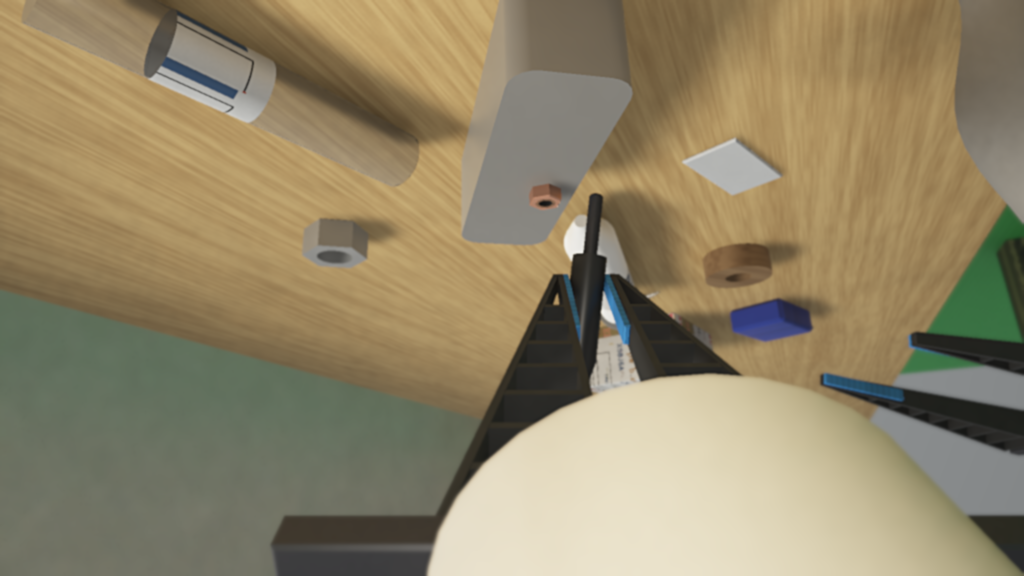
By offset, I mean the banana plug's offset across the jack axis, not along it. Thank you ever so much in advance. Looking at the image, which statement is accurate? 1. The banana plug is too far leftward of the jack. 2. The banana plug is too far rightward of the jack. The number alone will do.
2
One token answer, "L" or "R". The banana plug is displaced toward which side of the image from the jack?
R
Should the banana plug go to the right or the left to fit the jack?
It should go to the left.
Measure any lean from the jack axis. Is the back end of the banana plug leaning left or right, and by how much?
Left, 10°
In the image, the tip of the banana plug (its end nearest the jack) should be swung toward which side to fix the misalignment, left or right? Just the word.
left
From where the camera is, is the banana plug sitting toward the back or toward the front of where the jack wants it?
front
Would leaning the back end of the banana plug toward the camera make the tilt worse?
No
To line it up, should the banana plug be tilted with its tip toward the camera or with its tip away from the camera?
Tilt it 10° with its tip away from the camera.
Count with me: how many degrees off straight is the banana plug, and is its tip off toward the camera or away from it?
10 degrees, toward the camera.
